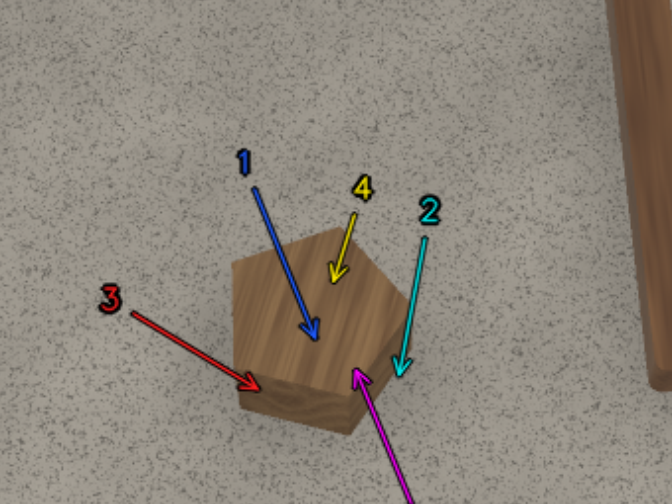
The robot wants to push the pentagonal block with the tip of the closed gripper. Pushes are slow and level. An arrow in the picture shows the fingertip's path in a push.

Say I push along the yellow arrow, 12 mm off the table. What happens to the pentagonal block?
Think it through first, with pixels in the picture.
The push goes from (354, 214) to (333, 281).
In the picture, it goes mostly down.
The center of mass is at (315, 332). Projected to the push's height, it's at (315, 340).
The push's line passes through the center of mass.
Pushing down, through the center of mass, slides it with almost no turn.
Answer: It slides along with almost no turn.
